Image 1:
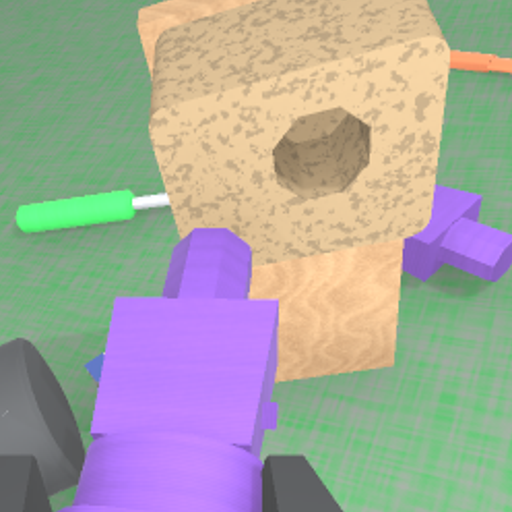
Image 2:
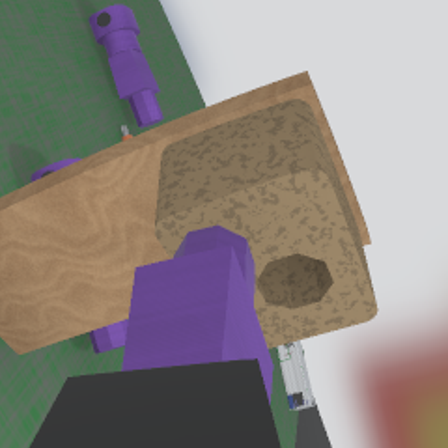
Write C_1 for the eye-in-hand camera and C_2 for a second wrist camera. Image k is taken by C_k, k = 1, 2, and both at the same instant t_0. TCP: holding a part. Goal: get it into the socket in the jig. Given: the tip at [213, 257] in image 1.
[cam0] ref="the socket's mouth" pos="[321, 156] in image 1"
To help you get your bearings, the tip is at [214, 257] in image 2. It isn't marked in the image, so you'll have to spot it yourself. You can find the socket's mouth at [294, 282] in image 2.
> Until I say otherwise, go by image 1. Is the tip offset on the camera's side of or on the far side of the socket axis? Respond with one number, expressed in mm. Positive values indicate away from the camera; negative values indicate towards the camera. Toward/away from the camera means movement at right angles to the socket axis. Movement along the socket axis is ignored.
9

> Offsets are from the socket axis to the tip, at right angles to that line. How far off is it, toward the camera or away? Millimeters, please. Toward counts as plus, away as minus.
-9 mm

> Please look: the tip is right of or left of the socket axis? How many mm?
Left, 18 mm

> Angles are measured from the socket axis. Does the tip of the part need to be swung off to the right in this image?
No.

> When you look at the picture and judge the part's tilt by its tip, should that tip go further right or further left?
The tip should go further left.
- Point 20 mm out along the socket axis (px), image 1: [339, 247]
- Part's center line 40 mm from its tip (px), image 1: [171, 479]
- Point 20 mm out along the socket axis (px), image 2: [304, 367]
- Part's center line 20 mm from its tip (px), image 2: [206, 338]
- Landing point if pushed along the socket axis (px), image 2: [214, 229]
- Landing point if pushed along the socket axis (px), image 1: [212, 228]
